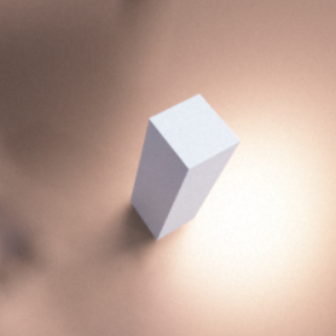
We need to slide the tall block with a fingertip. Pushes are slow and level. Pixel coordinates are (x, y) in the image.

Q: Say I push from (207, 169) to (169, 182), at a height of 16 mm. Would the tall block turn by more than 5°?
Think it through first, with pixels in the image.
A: In the image, it goes mostly left.
The center of mass is at (175, 176). Projected to the push's height, it's at (166, 198).
The push's line passes above the center of mass.
Pushing left, above the center of mass, turns it counterclockwise.
Answer: Yes
